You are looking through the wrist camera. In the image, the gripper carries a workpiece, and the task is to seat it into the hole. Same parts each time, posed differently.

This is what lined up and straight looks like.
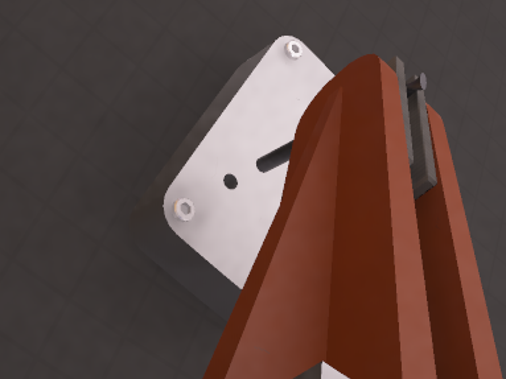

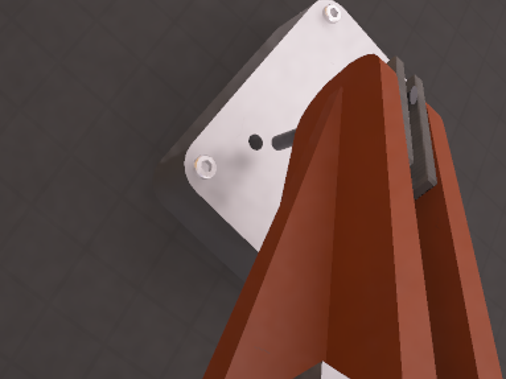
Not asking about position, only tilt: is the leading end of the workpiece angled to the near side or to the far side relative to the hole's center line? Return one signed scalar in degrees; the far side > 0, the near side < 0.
5.8

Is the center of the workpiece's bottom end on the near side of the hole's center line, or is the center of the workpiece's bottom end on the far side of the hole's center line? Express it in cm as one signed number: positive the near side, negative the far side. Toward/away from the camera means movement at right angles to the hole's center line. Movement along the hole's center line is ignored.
-0.10

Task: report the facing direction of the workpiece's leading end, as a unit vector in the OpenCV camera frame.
[-0.57, 0.25, 0.79]

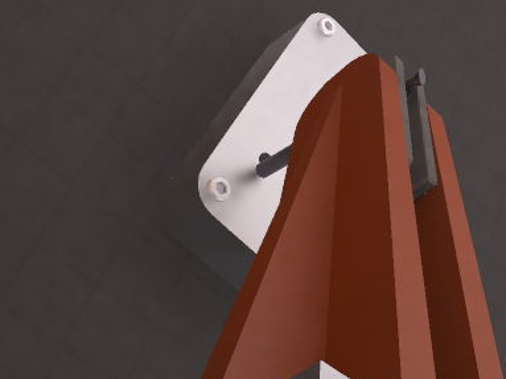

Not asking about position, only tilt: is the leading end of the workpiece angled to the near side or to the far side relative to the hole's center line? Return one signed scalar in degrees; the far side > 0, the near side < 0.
-1.3

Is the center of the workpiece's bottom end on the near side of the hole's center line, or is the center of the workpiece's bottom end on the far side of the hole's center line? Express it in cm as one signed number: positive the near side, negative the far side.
0.34

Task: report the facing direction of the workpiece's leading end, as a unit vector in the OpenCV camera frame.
[-0.66, 0.42, 0.62]
